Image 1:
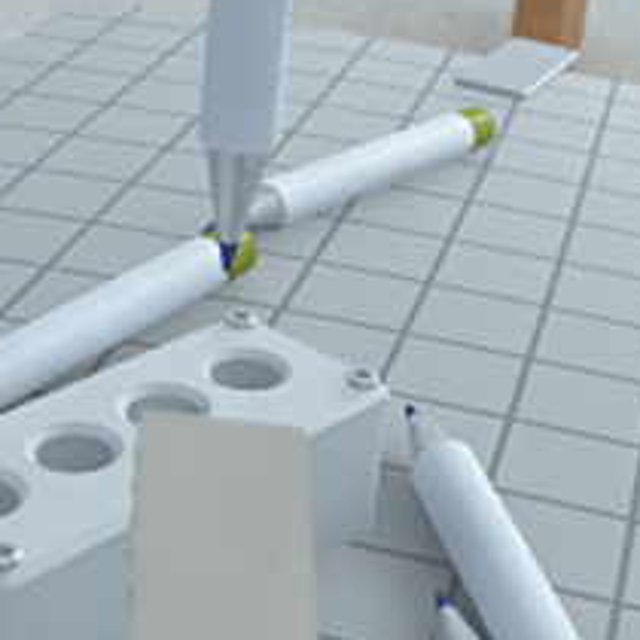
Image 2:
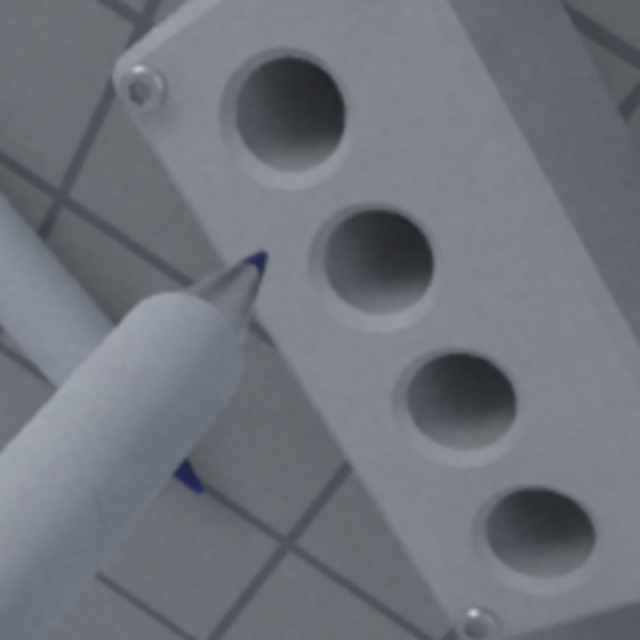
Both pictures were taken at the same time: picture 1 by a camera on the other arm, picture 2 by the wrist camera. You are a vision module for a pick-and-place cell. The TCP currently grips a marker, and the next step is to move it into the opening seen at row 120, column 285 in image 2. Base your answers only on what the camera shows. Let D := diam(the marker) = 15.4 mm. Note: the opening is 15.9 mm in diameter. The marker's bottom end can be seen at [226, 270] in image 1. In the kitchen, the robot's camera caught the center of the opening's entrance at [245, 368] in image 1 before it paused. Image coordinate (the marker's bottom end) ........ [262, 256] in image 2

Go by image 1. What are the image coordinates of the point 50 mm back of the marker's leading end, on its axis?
[247, 34]
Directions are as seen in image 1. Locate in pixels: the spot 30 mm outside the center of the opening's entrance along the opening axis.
[255, 240]
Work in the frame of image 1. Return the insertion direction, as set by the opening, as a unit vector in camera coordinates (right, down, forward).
[-0.06, 0.79, 0.62]
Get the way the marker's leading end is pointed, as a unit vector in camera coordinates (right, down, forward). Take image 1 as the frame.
[-0.08, 0.78, 0.63]
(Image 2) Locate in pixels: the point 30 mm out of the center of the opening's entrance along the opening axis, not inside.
[202, 207]
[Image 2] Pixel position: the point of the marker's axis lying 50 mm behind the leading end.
[106, 442]
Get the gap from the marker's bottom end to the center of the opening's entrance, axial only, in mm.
26.5 mm
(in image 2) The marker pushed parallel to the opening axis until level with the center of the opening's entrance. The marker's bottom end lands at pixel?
[330, 176]
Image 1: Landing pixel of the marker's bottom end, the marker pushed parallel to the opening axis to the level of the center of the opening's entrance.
[218, 385]
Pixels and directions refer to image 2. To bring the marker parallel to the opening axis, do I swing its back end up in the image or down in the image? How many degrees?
down, 1°
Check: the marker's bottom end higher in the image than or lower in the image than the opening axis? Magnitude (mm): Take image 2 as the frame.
lower, 6.2 mm
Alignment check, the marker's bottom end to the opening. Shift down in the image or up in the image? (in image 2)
up
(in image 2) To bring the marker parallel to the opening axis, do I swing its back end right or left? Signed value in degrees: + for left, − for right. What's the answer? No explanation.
1
